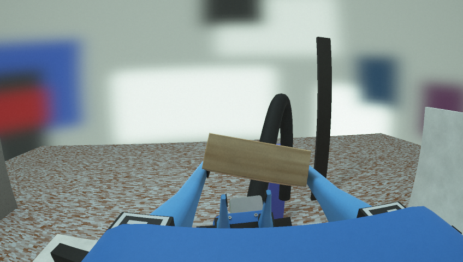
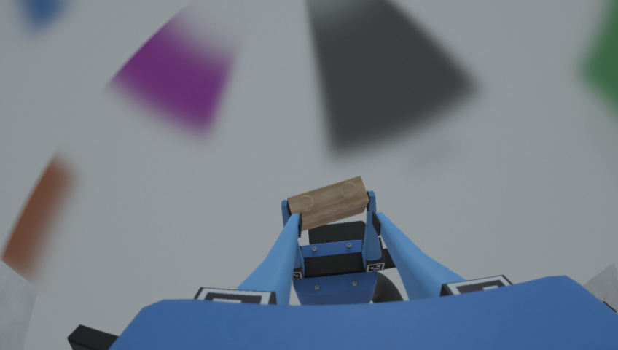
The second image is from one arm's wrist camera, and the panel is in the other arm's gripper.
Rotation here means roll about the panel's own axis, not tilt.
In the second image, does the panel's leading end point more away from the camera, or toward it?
toward
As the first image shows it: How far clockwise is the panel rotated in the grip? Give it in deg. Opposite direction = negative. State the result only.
11
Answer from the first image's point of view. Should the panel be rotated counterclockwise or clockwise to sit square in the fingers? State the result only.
counterclockwise
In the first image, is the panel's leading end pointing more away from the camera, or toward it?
away
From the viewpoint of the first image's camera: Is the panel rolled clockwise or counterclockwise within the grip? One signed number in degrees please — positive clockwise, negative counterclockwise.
11
